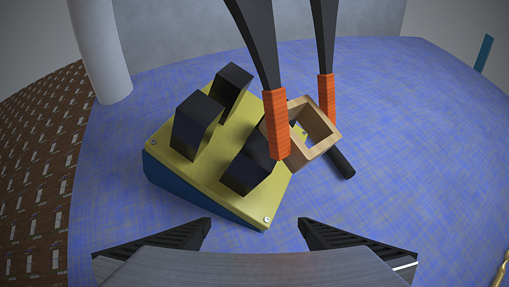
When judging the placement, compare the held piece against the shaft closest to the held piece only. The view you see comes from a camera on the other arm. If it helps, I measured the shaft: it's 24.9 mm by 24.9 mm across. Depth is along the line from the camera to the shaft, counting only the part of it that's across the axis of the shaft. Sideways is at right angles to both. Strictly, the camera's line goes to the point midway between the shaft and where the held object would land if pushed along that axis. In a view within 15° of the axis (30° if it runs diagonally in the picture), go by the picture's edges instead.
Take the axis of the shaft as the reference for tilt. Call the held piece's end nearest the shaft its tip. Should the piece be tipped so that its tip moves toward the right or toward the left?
Its tip should move toward the left.

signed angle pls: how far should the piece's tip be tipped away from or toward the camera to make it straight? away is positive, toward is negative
-4°

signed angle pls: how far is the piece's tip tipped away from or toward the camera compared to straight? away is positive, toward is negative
+4°

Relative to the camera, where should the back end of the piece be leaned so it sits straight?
Away from the camera

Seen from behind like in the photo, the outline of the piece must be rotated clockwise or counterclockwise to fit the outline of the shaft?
counterclockwise

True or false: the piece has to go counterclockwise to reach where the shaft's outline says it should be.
True.

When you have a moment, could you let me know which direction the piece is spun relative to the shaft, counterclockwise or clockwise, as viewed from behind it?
Clockwise

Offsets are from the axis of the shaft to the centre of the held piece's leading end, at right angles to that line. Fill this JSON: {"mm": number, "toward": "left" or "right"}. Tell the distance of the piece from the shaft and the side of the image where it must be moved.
{"mm": 10.3, "toward": "left"}
